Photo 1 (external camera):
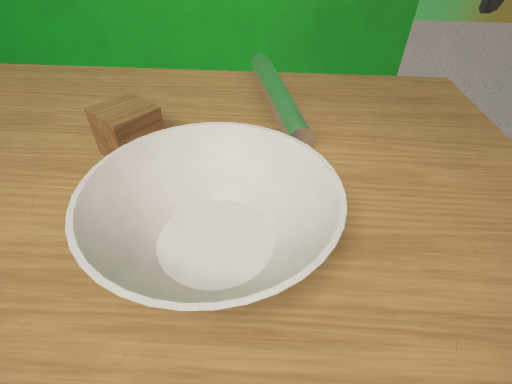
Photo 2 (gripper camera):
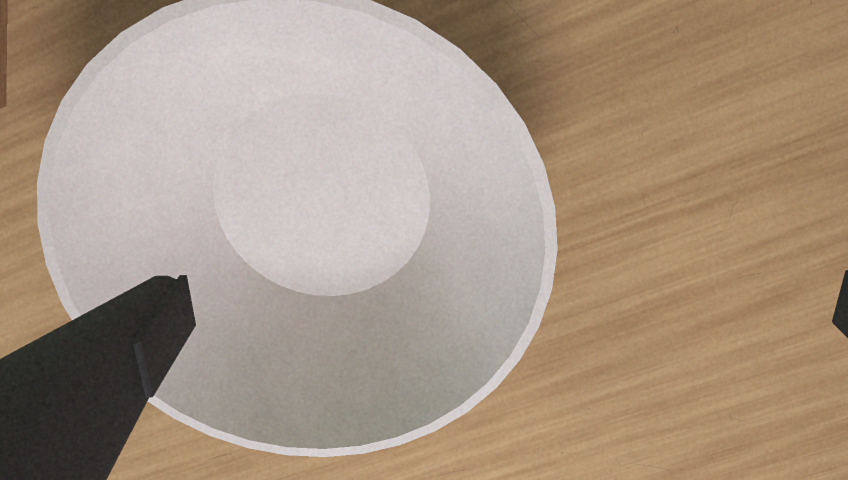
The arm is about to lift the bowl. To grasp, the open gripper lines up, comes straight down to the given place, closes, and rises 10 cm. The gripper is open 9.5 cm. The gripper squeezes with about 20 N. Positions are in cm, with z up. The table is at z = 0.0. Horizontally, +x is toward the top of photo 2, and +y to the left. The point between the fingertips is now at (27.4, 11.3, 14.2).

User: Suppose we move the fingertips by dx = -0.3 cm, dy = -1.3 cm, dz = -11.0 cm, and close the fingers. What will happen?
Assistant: It swings in the fingers, since they grip too far from its center of mass.

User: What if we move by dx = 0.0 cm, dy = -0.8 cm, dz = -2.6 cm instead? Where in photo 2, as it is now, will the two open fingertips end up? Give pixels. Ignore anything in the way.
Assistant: (283, 230) and (810, 225)
